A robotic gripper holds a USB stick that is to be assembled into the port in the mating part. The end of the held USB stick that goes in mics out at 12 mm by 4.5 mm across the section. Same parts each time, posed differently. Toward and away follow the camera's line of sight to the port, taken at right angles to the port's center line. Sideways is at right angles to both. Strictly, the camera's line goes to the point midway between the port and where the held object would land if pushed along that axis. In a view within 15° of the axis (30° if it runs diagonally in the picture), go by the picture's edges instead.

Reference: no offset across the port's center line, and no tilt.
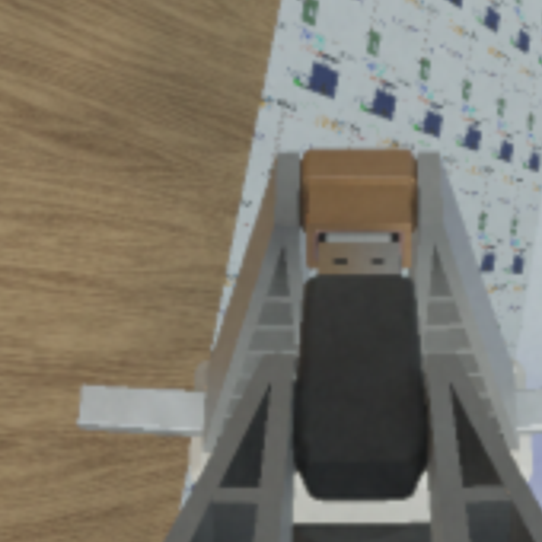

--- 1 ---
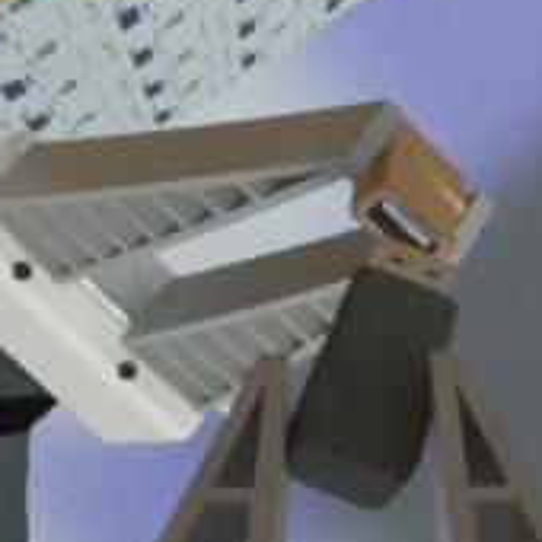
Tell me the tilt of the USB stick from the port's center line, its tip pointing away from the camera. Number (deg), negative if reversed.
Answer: +1
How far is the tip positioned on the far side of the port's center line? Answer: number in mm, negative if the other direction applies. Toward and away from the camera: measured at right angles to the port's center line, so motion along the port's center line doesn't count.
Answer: +2.3
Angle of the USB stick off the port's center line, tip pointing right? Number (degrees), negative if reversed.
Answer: +7
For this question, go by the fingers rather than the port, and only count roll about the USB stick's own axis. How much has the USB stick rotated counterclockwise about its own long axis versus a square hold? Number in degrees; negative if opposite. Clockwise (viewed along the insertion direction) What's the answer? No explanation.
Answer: -21
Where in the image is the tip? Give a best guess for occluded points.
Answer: (414, 260)
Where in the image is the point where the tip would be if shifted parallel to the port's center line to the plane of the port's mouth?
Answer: (415, 244)

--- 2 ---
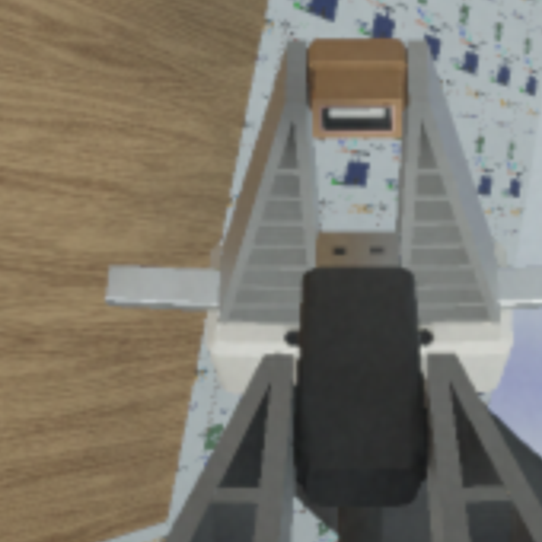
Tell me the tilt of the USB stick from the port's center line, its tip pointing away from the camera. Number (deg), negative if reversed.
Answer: 0
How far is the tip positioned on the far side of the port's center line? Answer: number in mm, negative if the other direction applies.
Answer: -0.1
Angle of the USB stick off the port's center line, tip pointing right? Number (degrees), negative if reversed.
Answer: 0
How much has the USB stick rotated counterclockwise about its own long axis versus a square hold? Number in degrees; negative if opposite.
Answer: 0
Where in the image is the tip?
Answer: (358, 242)
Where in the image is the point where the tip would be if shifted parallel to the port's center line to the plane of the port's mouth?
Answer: (357, 118)

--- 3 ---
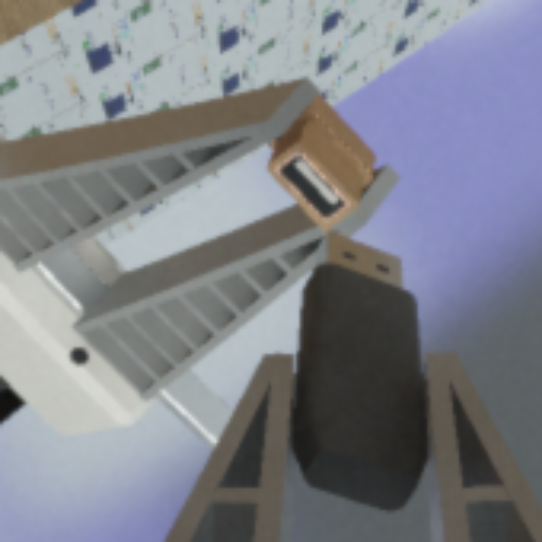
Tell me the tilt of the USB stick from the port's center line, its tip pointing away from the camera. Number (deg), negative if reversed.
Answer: -4
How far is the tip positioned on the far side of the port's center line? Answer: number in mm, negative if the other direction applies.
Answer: -3.7
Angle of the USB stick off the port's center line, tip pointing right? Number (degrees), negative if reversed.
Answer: -5
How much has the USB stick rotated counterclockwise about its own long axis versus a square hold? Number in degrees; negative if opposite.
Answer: -25
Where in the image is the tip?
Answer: (359, 255)
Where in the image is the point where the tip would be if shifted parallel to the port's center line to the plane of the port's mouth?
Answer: (371, 180)

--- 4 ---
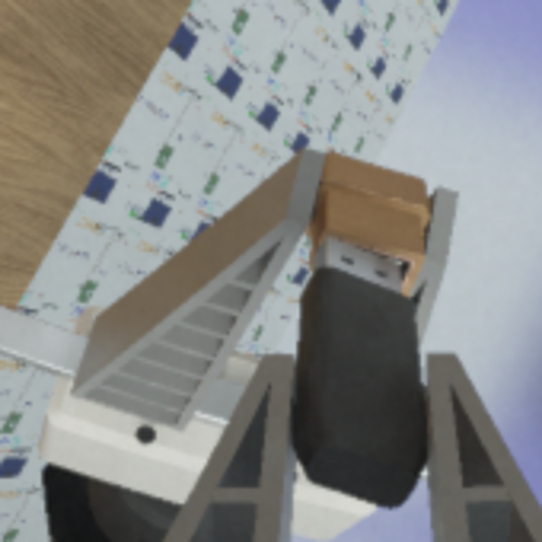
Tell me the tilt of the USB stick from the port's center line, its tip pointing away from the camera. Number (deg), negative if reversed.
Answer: +2
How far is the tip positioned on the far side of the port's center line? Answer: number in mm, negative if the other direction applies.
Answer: -0.6
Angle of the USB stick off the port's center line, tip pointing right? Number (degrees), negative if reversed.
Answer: 0
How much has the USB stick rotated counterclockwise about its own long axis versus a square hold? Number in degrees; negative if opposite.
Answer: -26
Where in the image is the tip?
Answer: (357, 261)
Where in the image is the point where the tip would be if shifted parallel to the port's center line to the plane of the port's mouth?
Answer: (357, 260)

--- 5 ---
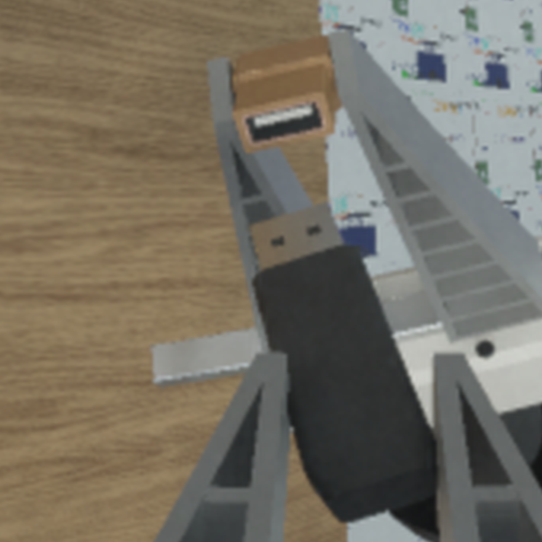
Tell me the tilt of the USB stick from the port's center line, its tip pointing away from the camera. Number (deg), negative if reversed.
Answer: -8
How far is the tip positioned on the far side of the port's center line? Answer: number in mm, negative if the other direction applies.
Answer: +2.5
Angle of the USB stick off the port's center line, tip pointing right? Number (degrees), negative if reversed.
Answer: -14
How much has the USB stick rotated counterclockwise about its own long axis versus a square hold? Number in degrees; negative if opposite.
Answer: +14
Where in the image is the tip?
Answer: (292, 223)
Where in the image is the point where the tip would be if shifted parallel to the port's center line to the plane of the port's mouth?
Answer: (300, 138)

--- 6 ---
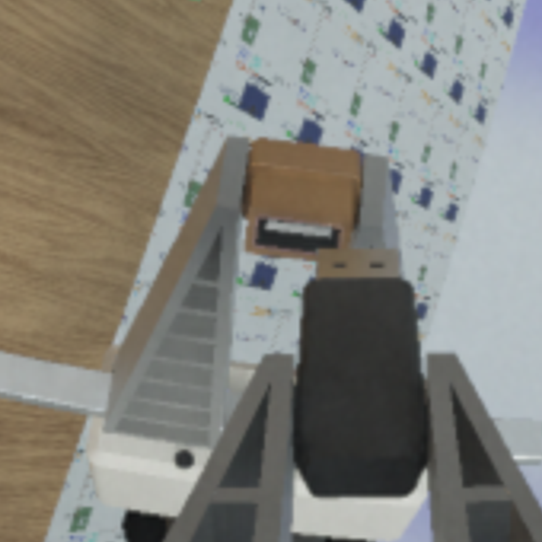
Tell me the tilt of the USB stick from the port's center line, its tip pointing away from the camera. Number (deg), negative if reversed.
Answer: 0
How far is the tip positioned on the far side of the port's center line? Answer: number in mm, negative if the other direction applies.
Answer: +1.5
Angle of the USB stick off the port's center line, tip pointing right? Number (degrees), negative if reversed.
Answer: 0
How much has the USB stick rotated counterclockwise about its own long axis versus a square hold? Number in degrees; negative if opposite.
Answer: 0
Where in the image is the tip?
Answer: (358, 260)
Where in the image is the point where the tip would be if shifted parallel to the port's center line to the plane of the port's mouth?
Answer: (358, 247)

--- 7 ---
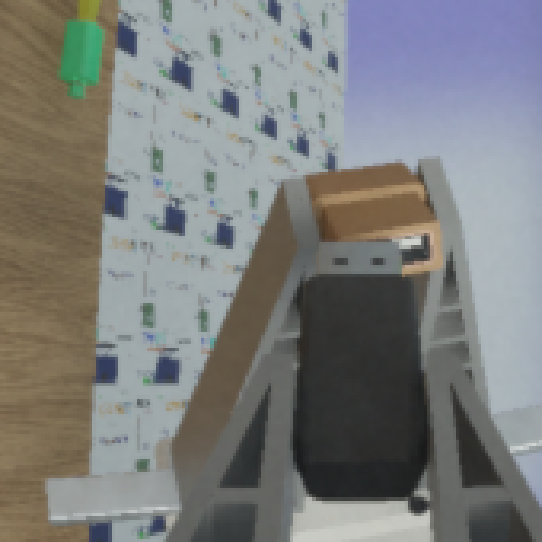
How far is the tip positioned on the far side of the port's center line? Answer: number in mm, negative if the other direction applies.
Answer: -3.2
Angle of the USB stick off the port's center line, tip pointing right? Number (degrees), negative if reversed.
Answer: +14
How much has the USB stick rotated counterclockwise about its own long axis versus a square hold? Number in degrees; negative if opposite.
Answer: 0
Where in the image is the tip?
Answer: (359, 255)
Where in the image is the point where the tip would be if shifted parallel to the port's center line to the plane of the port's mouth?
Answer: (356, 250)
